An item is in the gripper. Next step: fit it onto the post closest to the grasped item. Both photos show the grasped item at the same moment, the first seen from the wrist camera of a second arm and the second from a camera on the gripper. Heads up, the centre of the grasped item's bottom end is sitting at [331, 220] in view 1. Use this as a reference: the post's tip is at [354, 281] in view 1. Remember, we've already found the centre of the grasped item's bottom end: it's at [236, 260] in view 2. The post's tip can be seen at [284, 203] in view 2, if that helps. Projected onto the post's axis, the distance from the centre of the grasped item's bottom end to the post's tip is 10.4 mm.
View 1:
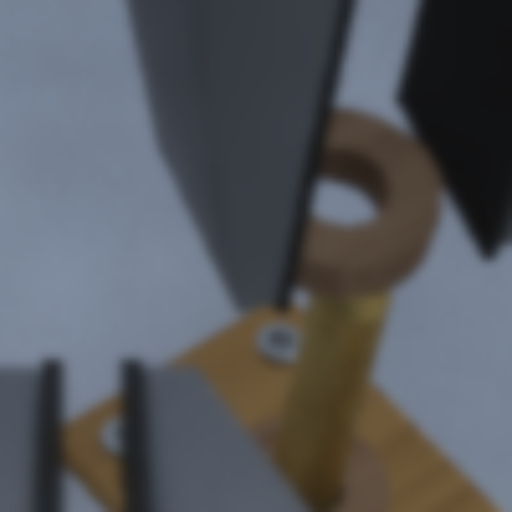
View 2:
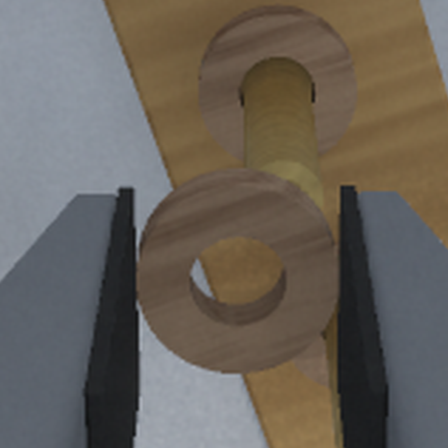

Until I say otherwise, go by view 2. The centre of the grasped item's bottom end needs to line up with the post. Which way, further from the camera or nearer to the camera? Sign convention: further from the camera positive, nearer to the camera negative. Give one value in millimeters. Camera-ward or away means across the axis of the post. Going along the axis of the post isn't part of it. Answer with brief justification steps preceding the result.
View 2: leading end at [236, 260], post at [284, 203]
View 1: leading end at [331, 220], post at [354, 281]
Let g be the gap along the axis, d the offset away from view 2's camera, and s the offset to the right in view 2
s ≈ -4.1 mm
In view 2 it looks 4.3 mm out along the axis: 0.36 g + 0.93 d + 0.03 s = 4.3
In view 1 it looks 4.2 mm out along the axis: 0.63 g - 0.63 d + 0.45 s = 4.2
Solving: g = 10.3 mm, d = 0.8 mm
=> -0.8
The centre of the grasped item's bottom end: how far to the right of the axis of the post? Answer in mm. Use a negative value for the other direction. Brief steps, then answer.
Leading end at [236, 260], post at [284, 203]
Gap along the axis ≈ 10.4 mm
Pushed straight on, it lands at [236, 213]
Its miss has a component of 48.0 px to the left
Scale that way ≈ 11.73 px/mm
Offset = 48.0 / 11.73 = 4.1 mm
=> -4.1
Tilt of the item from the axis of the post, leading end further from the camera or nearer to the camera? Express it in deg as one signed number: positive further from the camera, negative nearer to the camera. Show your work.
Leading end at [236, 260]
10 mm back along its center line: [241, 314]
If it were straight, that would be at [236, 312]
The difference has a component of 2.0 px further from the camera
At about 12.18 px/mm, that's 2.0 / 12.18 = 0.2 mm
Its tail end leans asin(0.2 / 10) = 1° that way, so its leading end points nearer to the camera
=> -1
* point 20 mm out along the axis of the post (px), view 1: [394, 117]
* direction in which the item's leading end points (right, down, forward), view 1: [-0.11, 0.53, 0.84]
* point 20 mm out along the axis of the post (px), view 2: [290, 298]
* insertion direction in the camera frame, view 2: [0.00, -0.42, 0.91]
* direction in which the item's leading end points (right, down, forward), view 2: [-0.04, -0.43, 0.90]
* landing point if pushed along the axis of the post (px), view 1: [313, 301]
